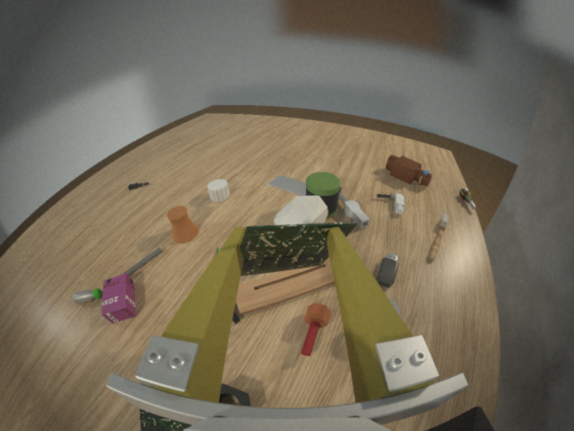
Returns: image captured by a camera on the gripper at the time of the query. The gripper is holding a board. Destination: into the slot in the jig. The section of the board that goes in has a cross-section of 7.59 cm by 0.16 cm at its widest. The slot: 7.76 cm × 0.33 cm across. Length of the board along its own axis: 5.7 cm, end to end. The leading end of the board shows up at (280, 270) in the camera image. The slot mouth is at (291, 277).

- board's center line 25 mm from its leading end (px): (291, 253)
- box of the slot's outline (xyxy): [253, 263, 326, 290]
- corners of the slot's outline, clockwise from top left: (253, 287), (324, 263), (326, 266), (254, 290)
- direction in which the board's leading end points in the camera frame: [-0.33, 0.65, 0.69]
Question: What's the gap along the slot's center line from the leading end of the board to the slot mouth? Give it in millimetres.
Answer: Unclear at this size: roughly 38 to 62 mm. A closer look would help.
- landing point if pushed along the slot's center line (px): (278, 290)
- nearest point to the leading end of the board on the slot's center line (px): (296, 254)
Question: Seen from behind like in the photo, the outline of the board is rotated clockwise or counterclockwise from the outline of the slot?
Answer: clockwise
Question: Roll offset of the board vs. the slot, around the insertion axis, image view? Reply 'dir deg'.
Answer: cw 3
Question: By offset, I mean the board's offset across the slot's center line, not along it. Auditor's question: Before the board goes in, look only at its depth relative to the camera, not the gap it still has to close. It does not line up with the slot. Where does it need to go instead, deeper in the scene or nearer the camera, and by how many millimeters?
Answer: Deeper in the scene, 16.1 mm
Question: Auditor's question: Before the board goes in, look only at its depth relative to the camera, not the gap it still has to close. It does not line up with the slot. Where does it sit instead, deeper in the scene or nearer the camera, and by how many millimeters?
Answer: Nearer the camera, 16.1 mm
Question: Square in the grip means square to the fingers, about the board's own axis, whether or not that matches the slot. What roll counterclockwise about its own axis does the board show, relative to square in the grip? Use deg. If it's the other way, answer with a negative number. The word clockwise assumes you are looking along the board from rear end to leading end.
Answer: 19
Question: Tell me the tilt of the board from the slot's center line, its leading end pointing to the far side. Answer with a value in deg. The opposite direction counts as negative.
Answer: -10
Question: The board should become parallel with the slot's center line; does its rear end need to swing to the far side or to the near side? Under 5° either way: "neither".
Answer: near side
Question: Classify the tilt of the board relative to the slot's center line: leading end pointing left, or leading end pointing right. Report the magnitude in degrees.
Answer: 14° left
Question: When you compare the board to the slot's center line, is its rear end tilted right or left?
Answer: right
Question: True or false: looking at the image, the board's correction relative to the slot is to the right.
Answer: True
